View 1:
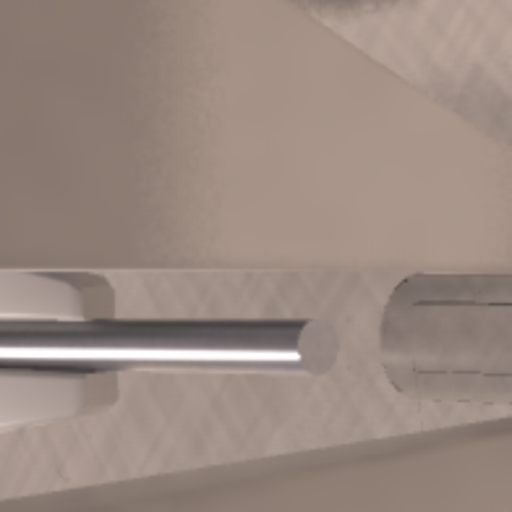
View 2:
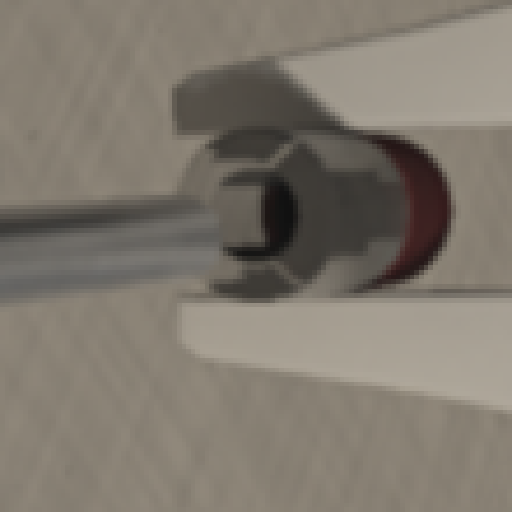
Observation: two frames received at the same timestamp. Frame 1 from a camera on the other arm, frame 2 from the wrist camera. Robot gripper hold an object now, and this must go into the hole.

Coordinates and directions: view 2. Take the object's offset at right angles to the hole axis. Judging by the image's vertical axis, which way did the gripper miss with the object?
Down

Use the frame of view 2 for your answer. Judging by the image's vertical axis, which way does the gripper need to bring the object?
Up

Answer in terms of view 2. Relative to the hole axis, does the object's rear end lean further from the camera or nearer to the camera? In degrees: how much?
1° further

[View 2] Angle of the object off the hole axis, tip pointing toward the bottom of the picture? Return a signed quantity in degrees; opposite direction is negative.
-1

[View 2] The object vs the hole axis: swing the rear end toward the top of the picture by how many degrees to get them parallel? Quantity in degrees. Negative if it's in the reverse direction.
1
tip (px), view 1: (318, 346)
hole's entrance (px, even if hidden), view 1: (420, 336)
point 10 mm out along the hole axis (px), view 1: (330, 334)
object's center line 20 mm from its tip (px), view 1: (160, 345)
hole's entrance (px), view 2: (253, 215)
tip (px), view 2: (180, 238)
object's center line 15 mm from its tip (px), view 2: (75, 249)
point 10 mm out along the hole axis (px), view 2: (196, 217)
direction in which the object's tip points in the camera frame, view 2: [0.38, -0.04, 0.92]
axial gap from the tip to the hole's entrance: 12 mm
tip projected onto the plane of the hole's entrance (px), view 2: (248, 234)
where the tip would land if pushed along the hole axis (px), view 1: (423, 350)
